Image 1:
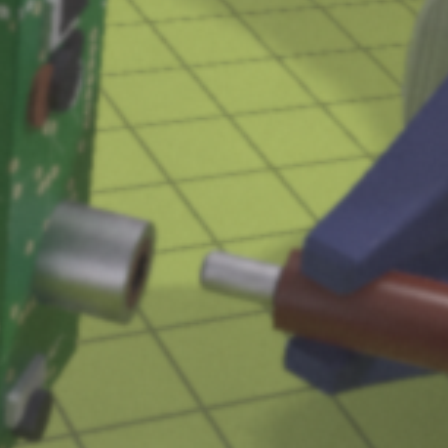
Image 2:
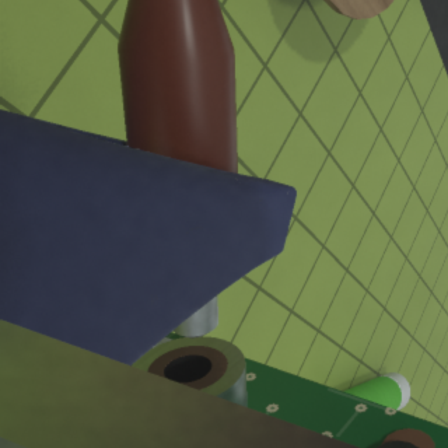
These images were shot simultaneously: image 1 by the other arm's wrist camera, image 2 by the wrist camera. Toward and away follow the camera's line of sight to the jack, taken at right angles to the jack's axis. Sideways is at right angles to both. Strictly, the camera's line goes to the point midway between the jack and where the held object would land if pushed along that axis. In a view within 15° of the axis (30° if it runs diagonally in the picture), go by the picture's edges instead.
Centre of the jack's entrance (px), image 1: (138, 273)
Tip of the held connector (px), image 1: (203, 268)
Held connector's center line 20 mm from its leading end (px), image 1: (351, 304)
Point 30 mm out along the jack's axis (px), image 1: (358, 331)
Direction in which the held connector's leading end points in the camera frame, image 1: [-0.96, -0.23, 0.17]
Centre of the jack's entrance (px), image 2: (188, 368)
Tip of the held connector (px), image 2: (195, 328)
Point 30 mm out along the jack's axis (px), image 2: (170, 166)
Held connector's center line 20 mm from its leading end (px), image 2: (186, 189)
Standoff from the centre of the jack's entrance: 8 mm
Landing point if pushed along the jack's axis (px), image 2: (199, 379)
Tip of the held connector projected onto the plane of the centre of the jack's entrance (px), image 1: (143, 252)

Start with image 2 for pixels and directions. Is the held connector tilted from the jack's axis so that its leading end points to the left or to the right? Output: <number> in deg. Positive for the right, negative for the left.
-1

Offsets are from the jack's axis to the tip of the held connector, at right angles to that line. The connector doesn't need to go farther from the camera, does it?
Yes, it does.

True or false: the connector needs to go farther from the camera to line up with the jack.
True

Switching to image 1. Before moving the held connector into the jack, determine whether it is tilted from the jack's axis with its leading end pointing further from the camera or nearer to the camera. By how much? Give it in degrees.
0 deg

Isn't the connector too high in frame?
Yes

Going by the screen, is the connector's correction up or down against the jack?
The correction is down on the screen.
